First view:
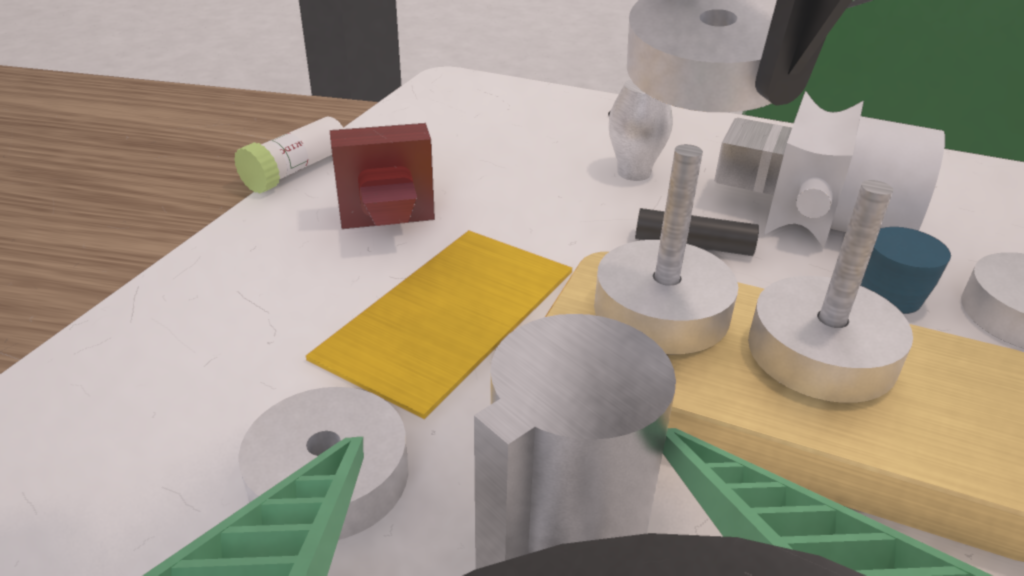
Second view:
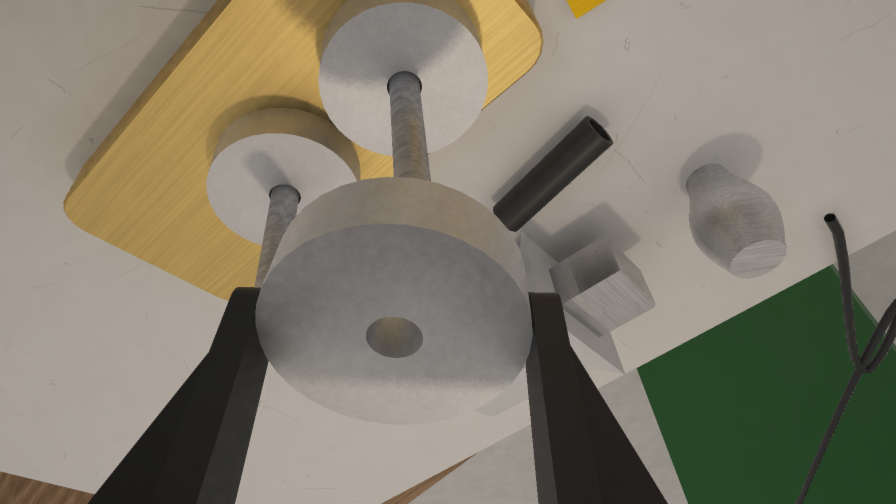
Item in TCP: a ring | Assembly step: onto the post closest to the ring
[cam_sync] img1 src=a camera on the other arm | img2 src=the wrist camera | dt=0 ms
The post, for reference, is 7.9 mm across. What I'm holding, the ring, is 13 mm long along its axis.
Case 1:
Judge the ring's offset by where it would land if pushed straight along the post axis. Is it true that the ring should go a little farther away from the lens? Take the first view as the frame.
Yes

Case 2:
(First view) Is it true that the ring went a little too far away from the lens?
No

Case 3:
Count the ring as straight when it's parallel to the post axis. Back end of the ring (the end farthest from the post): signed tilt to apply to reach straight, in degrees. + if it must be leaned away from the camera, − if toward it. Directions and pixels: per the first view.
10°

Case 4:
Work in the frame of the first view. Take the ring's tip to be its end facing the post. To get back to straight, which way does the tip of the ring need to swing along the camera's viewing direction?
Toward the camera

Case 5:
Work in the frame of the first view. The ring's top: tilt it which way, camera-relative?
Away from the camera.

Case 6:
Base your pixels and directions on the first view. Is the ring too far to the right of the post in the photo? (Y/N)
Y

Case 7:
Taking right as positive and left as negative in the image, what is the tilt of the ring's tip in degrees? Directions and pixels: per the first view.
2°

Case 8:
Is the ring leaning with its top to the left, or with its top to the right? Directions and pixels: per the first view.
Top to the left
